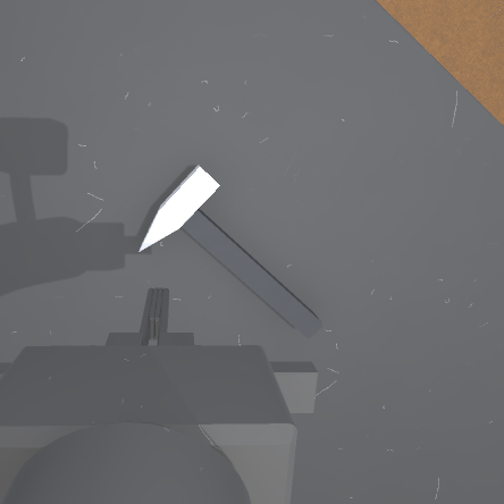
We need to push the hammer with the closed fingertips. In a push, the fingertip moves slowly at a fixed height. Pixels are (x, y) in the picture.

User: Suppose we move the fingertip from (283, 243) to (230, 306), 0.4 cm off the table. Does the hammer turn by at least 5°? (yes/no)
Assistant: yes
